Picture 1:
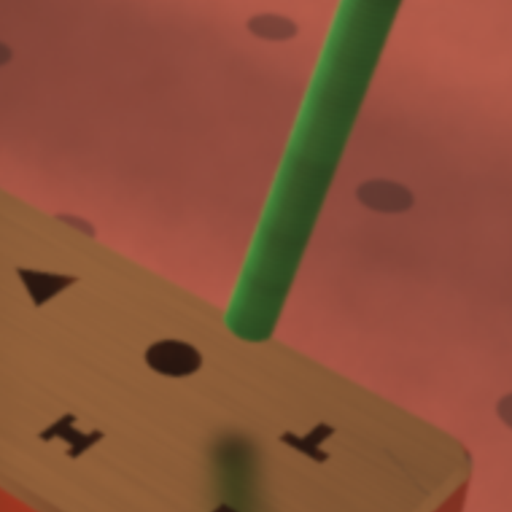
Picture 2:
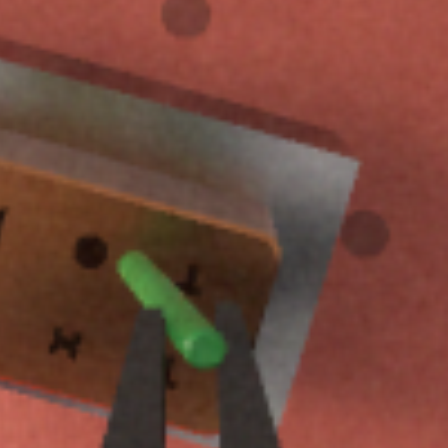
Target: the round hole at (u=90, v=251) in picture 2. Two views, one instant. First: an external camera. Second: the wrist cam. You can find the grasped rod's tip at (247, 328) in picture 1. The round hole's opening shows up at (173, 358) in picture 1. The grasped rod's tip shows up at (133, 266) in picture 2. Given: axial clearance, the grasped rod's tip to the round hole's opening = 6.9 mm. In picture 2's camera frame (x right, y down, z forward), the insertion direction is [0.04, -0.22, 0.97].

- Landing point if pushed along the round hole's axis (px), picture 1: (239, 387)
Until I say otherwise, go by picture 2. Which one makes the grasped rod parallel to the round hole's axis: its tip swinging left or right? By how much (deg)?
10° right
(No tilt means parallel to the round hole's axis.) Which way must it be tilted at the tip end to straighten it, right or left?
right
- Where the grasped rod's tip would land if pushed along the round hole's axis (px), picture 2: (135, 258)
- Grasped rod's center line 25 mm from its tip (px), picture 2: (156, 293)
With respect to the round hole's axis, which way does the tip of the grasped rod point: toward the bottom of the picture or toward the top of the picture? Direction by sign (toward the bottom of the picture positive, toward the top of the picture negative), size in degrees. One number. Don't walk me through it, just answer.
2
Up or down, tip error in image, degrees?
Down 2°
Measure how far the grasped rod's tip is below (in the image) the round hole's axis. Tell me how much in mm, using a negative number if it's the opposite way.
0.9
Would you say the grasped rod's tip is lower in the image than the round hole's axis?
Yes
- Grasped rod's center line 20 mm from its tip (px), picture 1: (312, 156)
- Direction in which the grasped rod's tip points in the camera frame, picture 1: [-0.21, 0.79, 0.57]
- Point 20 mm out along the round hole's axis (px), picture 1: (193, 184)
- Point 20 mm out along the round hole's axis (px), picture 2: (80, 276)
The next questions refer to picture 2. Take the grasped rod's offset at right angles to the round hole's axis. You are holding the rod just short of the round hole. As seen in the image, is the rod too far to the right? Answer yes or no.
Yes
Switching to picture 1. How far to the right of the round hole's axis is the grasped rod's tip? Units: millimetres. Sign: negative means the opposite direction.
6.4
